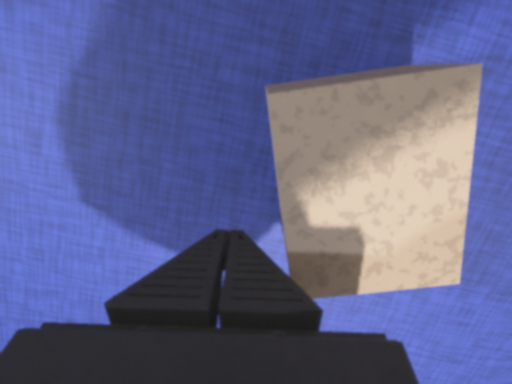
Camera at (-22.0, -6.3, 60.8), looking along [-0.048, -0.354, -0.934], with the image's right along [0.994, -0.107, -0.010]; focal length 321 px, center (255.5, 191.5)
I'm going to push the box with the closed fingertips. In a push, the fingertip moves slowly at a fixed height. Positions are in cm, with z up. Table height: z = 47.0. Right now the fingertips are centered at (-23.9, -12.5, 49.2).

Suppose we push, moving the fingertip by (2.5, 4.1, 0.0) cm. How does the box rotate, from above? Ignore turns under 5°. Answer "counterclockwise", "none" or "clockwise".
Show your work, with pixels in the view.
The push goes from (229, 236) to (283, 129).
In the view, it goes mostly up.
The center of mass is at (353, 175).
The push's line passes left of the center of mass.
Pushing up, left of the center of mass, turns it clockwise.
Answer: clockwise
